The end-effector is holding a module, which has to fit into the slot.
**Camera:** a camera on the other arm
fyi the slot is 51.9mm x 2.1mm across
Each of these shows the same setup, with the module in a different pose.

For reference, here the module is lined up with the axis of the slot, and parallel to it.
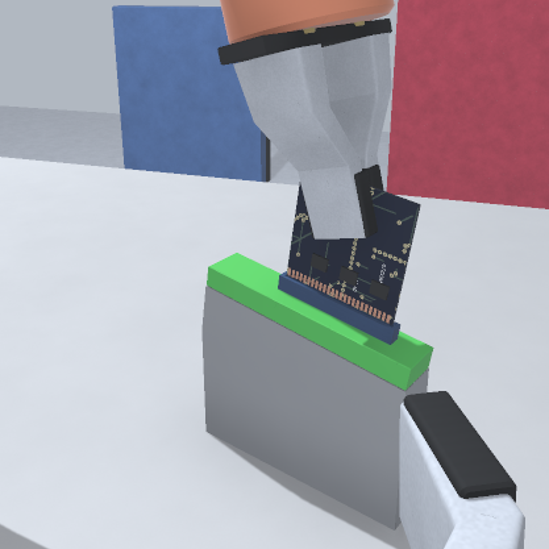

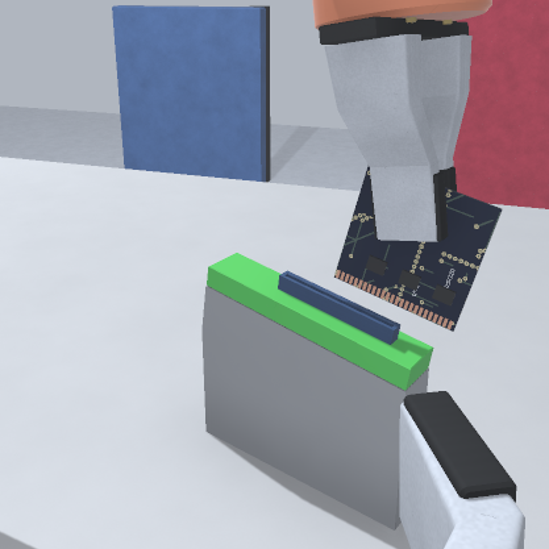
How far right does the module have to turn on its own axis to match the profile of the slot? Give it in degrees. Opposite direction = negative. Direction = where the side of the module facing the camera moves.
-8
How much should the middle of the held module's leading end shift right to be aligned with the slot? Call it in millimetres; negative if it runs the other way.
-22
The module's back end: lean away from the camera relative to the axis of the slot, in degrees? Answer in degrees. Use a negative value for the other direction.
+3
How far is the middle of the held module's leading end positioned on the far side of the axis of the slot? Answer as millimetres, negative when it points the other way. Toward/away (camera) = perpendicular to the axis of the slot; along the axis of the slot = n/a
-4
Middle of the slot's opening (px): [337, 298]
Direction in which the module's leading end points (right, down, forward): [-0.22, 0.90, 0.39]
